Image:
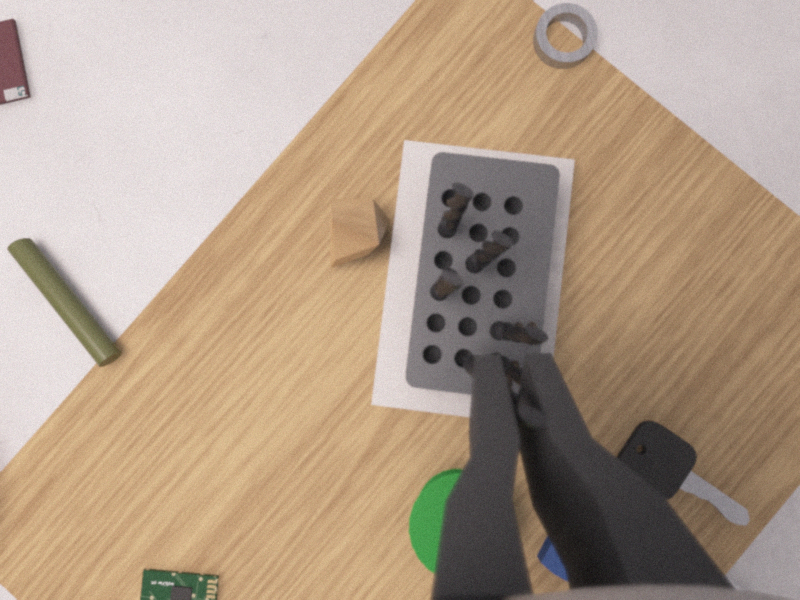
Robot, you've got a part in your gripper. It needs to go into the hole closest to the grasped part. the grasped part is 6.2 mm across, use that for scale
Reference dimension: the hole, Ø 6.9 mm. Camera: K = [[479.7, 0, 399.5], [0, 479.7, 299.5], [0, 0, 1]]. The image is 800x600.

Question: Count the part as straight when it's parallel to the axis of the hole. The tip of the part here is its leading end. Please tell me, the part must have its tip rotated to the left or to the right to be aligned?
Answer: To the right.
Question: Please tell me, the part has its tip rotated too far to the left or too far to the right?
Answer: Too far to the left.
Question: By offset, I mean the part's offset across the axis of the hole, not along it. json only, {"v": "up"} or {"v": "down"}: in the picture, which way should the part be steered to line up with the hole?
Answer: {"v": "up"}
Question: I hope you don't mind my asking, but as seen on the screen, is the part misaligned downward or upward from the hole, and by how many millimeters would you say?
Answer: Downward, 0.7 mm
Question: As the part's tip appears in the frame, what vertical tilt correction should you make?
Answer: Tip tilted down
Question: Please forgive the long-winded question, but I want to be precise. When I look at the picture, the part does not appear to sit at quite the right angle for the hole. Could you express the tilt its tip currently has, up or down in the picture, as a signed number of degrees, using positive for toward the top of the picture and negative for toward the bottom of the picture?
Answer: +3°
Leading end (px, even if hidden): (472, 364)
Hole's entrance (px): (463, 358)
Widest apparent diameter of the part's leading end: 15 px
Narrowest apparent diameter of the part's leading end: 15 px
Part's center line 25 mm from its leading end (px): (487, 377)
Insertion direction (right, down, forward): [0.02, 0.05, 1.00]
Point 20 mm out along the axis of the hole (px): (471, 363)
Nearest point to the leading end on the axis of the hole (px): (469, 362)
